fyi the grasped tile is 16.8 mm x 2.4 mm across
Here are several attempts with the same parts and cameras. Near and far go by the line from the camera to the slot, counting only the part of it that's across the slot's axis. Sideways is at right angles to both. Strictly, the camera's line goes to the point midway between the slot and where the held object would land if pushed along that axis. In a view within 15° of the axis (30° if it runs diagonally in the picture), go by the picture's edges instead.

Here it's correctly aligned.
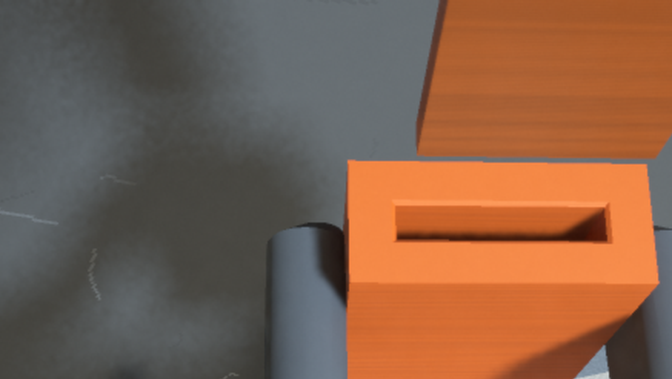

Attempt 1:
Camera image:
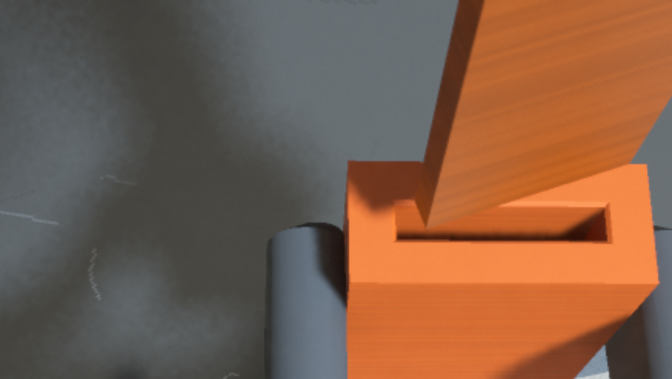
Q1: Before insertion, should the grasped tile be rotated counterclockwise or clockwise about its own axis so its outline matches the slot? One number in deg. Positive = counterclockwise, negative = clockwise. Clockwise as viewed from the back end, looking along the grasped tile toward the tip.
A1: -19
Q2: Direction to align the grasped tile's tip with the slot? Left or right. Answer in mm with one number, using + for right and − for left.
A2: 0
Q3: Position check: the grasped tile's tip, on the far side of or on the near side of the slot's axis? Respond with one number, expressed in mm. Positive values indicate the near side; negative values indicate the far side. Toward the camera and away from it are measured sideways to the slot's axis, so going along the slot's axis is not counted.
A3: 0
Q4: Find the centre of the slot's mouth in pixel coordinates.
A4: (502, 221)
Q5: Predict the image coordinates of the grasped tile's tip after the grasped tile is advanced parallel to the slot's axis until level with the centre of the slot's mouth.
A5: (506, 221)
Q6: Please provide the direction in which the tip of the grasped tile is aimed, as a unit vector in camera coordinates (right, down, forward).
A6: [-0.07, 0.28, 0.96]
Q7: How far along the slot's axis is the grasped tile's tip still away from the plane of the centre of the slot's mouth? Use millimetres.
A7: 7 mm

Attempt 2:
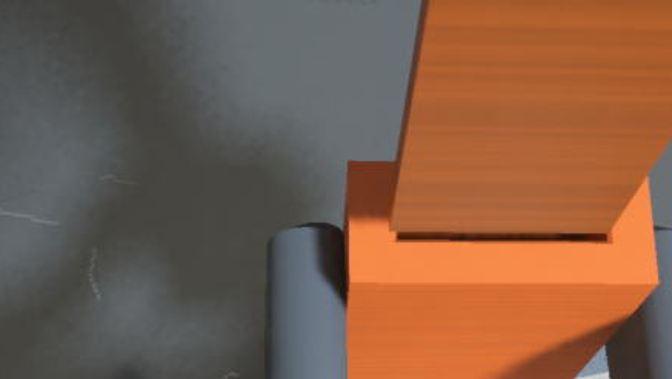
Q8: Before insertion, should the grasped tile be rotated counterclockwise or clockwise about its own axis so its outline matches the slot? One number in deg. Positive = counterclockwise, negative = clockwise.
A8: 0
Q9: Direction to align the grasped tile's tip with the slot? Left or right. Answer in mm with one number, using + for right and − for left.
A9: 0
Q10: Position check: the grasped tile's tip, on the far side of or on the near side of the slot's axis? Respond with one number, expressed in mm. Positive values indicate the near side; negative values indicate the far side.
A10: +3
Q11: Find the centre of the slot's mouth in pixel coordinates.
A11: (502, 221)
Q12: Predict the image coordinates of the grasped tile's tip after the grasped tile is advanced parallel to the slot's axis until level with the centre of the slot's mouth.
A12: (486, 248)
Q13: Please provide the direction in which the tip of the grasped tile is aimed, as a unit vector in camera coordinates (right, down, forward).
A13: [-0.07, 0.29, 0.96]
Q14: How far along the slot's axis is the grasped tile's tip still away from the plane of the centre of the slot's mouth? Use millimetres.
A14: 6 mm

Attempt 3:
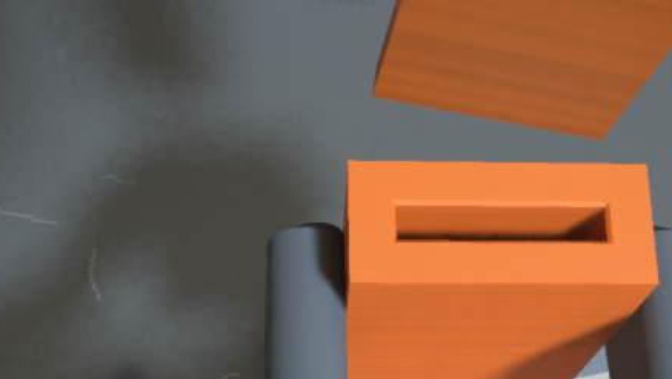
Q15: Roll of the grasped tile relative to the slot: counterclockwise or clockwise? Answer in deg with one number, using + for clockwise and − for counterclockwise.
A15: +8
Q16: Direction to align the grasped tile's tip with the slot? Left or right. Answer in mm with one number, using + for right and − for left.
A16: +4
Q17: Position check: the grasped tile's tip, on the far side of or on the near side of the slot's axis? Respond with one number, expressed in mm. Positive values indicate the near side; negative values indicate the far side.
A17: -2
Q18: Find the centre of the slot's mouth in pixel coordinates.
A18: (502, 221)
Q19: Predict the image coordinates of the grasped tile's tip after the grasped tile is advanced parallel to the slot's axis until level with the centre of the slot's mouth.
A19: (464, 185)
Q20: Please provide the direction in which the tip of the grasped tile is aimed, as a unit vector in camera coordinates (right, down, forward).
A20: [-0.17, 0.28, 0.94]
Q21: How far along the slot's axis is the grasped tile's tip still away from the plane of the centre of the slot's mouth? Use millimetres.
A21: 13 mm

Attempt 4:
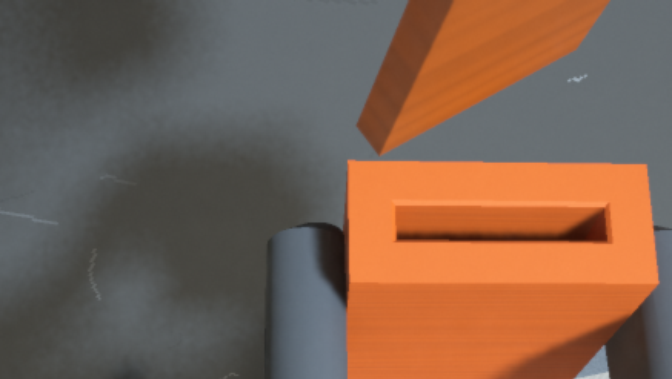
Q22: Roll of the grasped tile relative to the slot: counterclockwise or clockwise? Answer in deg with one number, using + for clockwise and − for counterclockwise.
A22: -35
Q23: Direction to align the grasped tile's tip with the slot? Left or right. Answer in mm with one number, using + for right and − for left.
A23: +5
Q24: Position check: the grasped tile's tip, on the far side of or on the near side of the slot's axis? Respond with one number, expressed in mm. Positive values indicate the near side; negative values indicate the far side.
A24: +2
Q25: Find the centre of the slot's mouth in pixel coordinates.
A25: (502, 221)
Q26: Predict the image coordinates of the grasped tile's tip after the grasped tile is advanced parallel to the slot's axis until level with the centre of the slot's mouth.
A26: (433, 222)
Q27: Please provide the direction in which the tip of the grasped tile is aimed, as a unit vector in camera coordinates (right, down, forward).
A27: [-0.25, 0.33, 0.91]
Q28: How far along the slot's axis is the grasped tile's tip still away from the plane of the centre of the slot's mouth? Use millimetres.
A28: 20 mm

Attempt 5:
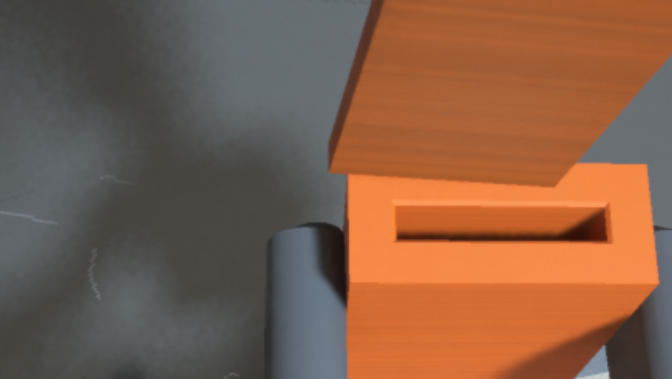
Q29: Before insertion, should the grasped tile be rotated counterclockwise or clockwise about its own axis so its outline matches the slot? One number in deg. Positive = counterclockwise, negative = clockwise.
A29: 0
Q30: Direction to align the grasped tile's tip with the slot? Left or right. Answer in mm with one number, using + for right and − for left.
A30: +6
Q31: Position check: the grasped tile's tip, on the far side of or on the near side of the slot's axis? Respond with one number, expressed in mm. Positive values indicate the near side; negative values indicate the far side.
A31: +2
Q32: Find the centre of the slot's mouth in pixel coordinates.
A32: (502, 221)
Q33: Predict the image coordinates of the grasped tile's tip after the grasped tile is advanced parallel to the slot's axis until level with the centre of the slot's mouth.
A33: (428, 221)
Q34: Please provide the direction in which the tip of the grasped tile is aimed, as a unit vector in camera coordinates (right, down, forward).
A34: [-0.18, 0.22, 0.96]
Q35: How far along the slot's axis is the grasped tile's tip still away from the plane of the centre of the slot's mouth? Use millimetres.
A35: 10 mm

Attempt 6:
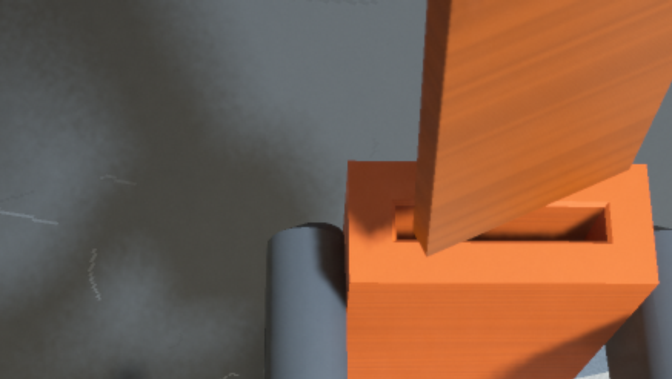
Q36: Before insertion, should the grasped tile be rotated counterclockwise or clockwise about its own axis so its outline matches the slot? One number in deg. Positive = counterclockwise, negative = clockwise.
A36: -24
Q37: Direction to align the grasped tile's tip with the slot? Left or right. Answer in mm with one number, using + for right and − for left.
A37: -1
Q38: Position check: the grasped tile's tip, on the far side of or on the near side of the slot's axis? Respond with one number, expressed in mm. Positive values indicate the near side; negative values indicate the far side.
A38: +2
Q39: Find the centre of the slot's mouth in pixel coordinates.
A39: (502, 221)
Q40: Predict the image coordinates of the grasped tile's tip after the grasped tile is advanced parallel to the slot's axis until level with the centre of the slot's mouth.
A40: (502, 243)
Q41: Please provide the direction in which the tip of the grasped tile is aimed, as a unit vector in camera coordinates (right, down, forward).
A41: [0.00, 0.29, 0.96]
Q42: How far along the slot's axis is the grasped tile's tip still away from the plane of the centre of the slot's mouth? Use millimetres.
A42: 8 mm

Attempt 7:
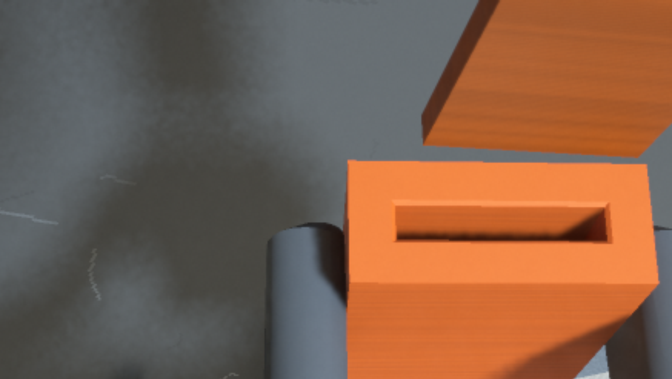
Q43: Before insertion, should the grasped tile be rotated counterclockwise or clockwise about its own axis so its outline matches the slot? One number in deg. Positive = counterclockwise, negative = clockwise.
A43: -2
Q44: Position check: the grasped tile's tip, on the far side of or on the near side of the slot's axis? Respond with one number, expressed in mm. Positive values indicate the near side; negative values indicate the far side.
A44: -3
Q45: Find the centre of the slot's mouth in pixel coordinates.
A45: (502, 221)
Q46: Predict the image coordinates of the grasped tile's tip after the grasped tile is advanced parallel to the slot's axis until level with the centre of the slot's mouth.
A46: (508, 192)
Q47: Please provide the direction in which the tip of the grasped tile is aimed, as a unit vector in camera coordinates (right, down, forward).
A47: [-0.21, 0.26, 0.94]
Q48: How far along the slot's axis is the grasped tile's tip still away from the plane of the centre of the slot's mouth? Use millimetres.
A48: 9 mm
